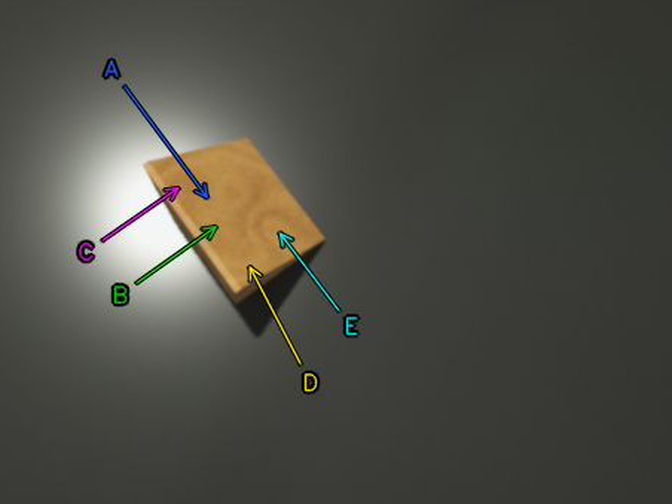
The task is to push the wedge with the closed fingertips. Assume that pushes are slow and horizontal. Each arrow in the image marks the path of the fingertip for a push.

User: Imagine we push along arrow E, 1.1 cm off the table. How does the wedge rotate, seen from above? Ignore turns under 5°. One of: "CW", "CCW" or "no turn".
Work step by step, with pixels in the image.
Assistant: The push goes from (338, 310) to (280, 233).
In the image, it goes mostly up.
The center of mass is at (228, 220).
The push's line passes right of the center of mass.
Pushing up, right of the center of mass, turns it counterclockwise.
Answer: CCW
